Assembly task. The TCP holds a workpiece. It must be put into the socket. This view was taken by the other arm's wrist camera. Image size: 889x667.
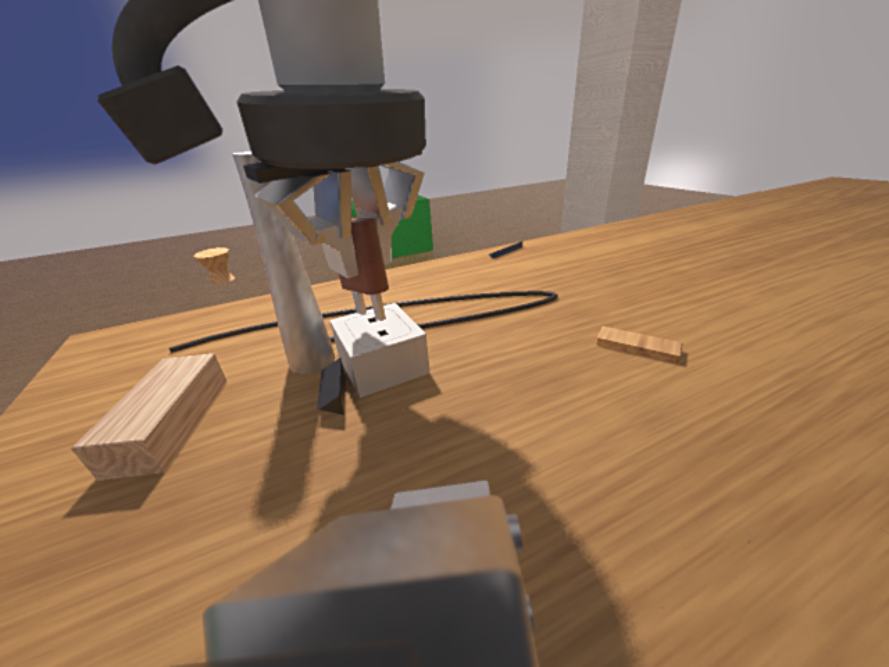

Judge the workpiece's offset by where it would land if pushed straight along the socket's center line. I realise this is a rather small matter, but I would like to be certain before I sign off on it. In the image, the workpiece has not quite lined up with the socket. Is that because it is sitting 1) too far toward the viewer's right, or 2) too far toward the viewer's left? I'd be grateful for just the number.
2

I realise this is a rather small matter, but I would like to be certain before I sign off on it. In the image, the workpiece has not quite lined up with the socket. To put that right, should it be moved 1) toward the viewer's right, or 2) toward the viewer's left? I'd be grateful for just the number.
1

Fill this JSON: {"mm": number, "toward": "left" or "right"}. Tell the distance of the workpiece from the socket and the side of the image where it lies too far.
{"mm": 2.8, "toward": "left"}

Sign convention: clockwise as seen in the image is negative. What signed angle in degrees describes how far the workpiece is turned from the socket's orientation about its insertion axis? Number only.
17

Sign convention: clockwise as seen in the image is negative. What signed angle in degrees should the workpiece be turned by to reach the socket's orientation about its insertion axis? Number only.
-17

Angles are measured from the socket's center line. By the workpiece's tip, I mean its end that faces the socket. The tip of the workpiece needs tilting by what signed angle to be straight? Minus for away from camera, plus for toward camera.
-7°

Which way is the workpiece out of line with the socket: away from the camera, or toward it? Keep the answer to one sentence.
It is out of line toward the camera.

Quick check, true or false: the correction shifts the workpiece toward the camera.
False

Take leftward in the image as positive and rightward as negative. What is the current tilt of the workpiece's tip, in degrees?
-2°
